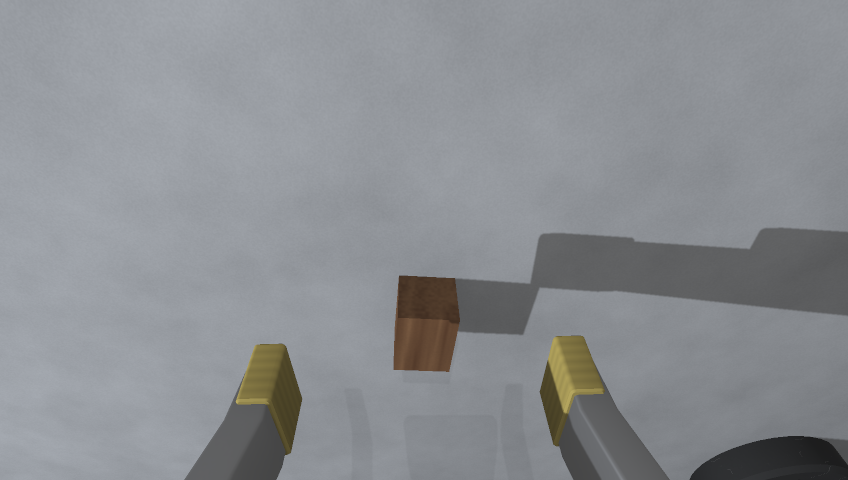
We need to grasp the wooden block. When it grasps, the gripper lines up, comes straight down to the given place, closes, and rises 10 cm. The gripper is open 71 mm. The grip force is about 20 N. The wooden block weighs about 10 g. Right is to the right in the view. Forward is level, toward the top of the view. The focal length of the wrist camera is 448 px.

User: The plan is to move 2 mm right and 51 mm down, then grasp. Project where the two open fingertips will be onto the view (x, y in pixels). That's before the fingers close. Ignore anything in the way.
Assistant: (328, 256) and (518, 251)

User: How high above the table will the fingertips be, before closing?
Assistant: 7 mm

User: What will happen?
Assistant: The fingers miss it, and close on air.

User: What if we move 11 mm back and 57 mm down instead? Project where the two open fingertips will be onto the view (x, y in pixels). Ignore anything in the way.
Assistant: (328, 267) and (506, 262)

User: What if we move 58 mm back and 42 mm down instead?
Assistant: (336, 372) and (499, 368)

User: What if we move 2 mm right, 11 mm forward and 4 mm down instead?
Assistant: (300, 334) and (557, 327)

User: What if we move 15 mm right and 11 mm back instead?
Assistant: (351, 393) and (589, 386)
